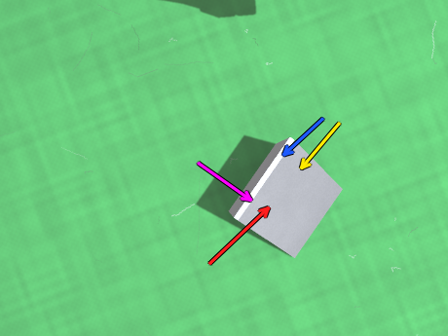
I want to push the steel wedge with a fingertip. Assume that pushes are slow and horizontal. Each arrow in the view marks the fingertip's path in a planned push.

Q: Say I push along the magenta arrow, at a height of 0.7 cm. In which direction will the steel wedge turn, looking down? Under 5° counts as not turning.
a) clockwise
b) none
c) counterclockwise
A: c
